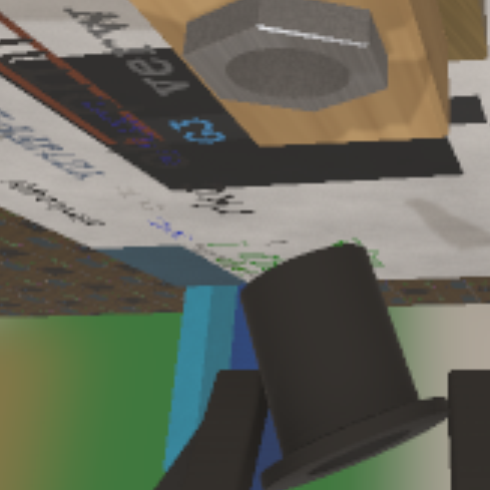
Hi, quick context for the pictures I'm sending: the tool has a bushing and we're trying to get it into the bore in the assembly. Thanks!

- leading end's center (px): (304,274)
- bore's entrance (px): (288,74)
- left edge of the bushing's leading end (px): (239,296)
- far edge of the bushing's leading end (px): (304,292)
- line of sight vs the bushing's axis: 74.4°
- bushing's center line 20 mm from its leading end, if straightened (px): (295,426)
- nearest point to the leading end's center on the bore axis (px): (273,274)
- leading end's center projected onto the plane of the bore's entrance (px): (316,73)
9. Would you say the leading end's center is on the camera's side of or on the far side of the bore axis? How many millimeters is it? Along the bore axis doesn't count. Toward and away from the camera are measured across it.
camera's side, 1.1 mm
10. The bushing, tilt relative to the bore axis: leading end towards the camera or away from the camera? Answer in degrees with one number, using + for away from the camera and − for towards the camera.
6.0
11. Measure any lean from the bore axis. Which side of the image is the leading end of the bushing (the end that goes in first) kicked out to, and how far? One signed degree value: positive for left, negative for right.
20.5°
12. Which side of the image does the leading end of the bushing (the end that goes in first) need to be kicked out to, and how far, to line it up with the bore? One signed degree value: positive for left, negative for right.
-20.5°
